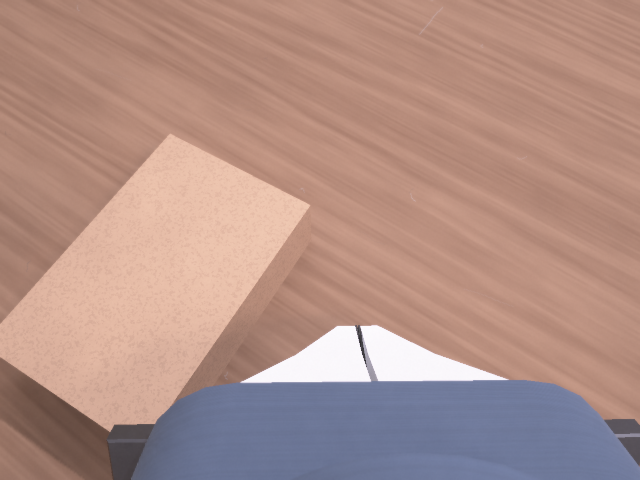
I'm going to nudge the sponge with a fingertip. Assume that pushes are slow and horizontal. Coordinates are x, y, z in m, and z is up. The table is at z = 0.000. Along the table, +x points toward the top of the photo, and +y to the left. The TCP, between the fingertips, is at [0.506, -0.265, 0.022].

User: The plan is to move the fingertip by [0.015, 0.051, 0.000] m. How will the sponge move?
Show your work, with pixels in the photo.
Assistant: The push goes from [357, 334] to [200, 289].
In the photo, it goes mostly left.
The center of mass is at [166, 286]. Projected to the push's height, it's at [160, 276].
The push's line passes through the center of mass.
Pushing left, through the center of mass, slides it with almost no turn.
Answer: It slides along with almost no turn.

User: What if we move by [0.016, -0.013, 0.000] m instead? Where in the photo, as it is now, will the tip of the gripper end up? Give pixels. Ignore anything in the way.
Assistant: [395, 287]
